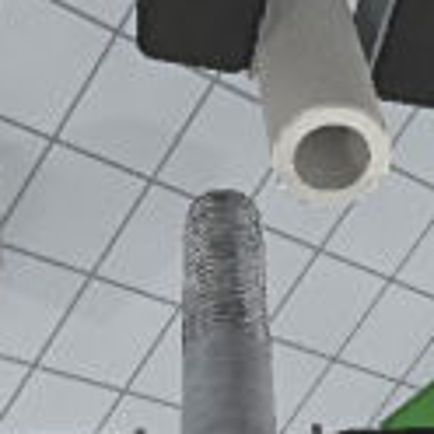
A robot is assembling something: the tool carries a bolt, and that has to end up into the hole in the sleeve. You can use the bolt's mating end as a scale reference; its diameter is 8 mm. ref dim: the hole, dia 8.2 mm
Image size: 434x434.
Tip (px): (223, 220)
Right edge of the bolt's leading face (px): (260, 215)
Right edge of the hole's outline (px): (370, 151)
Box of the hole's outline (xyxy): [293, 123, 370, 191]
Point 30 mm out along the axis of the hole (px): (374, 336)
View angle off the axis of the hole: 32°
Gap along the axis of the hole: 4.9 mm
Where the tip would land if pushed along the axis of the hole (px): (220, 195)
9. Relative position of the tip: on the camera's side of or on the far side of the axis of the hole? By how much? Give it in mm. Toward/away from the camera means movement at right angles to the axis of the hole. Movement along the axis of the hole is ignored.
2.1 mm to the far side
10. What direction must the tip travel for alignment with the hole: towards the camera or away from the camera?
Towards
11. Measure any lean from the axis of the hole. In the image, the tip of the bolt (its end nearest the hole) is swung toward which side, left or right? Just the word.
right
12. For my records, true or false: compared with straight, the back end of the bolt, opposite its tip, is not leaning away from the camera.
True
